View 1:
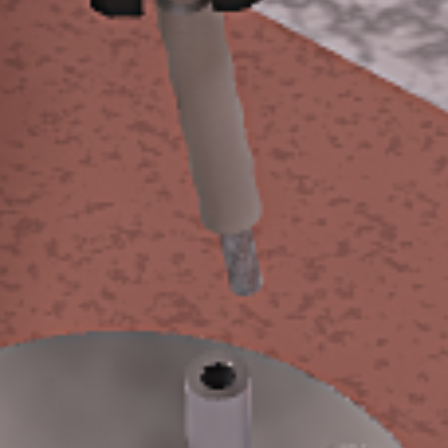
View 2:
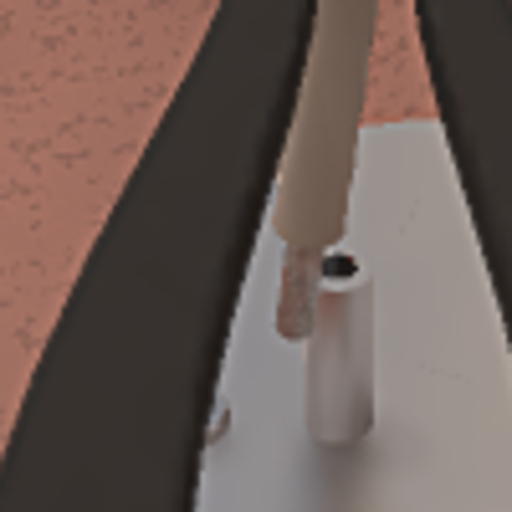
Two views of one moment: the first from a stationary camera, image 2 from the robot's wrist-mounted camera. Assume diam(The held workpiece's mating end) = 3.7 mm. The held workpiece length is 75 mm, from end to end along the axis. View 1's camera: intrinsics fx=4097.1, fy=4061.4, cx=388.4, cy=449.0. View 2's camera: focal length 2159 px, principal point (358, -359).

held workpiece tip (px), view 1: (246, 284)
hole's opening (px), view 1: (217, 375)
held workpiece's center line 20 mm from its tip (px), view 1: (220, 162)
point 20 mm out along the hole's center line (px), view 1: (214, 251)
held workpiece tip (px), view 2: (294, 327)
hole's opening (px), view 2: (338, 266)
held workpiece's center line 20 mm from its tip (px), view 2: (319, 154)
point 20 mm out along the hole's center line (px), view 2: (337, 99)
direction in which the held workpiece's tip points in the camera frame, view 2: [-0.12, 0.91, 0.40]
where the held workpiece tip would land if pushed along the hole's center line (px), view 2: (294, 346)
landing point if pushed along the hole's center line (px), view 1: (246, 298)
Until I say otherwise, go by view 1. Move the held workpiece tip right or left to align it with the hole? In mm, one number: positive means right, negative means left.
-3.4
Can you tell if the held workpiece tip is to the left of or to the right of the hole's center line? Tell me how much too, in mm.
3.4 mm right
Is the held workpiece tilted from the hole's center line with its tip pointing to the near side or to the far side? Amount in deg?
1 degree to the far side
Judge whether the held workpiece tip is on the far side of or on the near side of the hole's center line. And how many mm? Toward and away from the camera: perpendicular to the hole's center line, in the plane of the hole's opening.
11.4 mm to the far side
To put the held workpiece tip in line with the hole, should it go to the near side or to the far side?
near side
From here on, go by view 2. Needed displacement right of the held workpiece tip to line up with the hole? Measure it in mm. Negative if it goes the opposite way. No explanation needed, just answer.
4.3
